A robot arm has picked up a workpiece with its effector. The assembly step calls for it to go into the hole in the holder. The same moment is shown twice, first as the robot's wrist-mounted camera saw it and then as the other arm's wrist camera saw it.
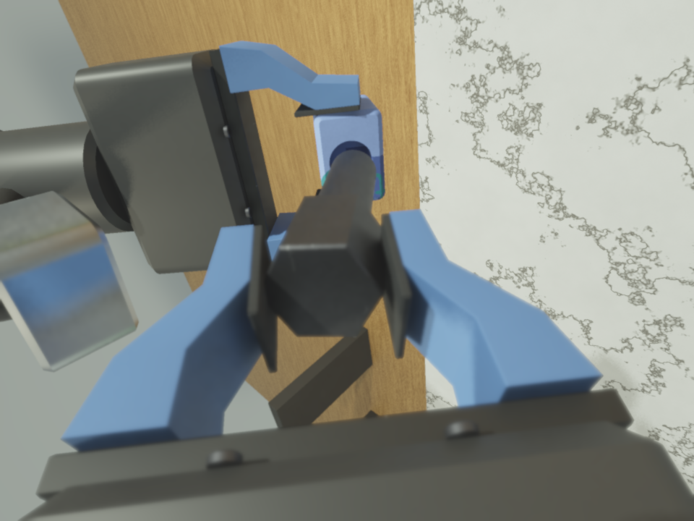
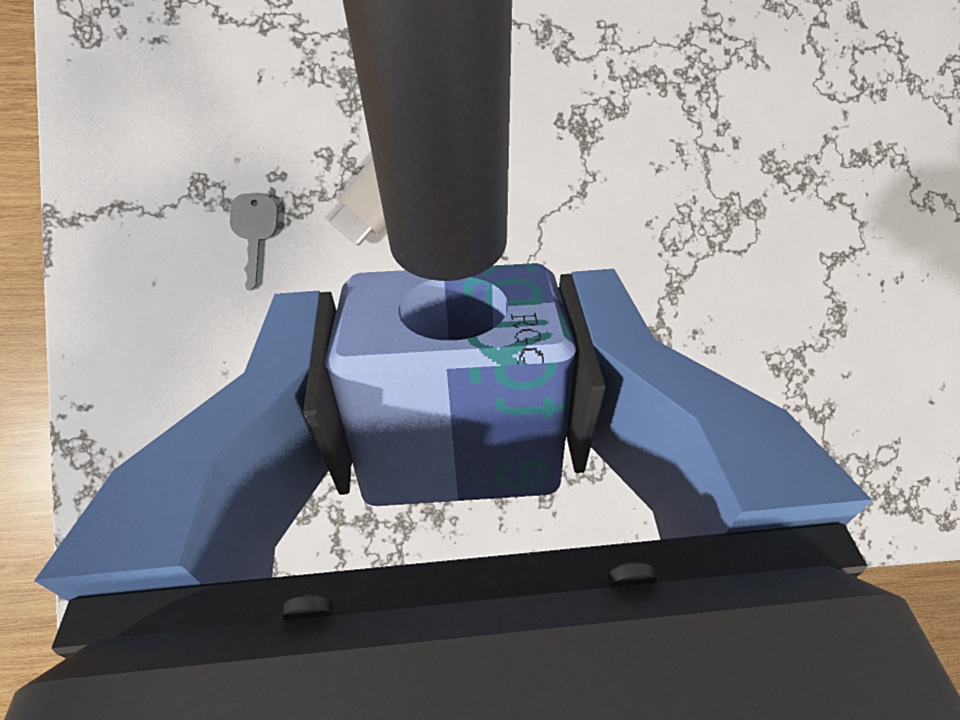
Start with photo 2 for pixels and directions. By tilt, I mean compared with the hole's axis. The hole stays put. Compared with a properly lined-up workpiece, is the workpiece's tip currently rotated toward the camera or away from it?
The tip is rotated 11° away from the camera.
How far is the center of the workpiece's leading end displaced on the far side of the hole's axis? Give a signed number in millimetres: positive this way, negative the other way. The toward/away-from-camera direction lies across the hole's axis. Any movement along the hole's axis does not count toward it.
0.0
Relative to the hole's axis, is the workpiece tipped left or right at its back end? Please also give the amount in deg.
Left, 1 degree
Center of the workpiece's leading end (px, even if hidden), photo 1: (354,170)
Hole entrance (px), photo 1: (351,162)
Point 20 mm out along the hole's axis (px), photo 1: (356,179)
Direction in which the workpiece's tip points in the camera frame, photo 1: [0.11, -0.51, 0.85]
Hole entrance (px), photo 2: (453,306)
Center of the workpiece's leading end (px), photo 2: (449,249)
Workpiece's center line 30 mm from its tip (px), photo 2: (431,34)
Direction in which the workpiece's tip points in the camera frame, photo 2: [0.02, 0.61, 0.79]
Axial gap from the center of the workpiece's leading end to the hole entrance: 10.2 mm
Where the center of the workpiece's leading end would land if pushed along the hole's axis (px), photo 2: (453,306)
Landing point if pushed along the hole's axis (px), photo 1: (351,162)
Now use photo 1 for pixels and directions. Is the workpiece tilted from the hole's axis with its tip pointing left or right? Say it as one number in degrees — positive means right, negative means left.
11
